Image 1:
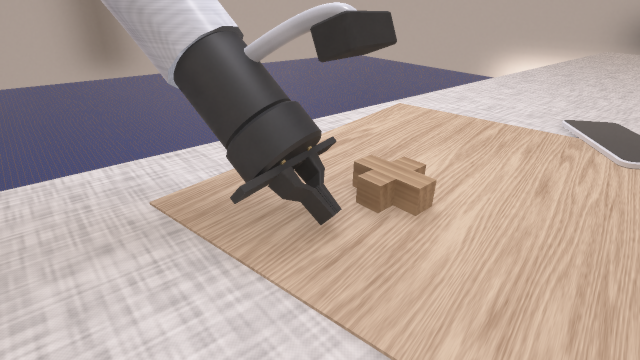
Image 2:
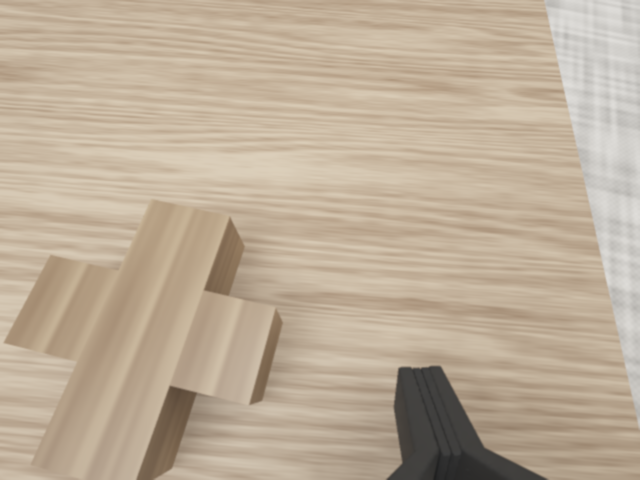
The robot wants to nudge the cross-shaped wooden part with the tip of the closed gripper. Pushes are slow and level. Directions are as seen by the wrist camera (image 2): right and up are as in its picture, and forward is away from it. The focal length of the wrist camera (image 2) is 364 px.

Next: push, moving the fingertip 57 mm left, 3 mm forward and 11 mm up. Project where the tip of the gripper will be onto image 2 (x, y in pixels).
(227, 346)

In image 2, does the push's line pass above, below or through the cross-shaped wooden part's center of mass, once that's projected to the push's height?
Through it

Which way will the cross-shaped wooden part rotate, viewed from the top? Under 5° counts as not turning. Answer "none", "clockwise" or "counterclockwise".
none

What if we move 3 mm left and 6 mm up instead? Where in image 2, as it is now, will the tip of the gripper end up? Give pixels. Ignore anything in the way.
(408, 366)
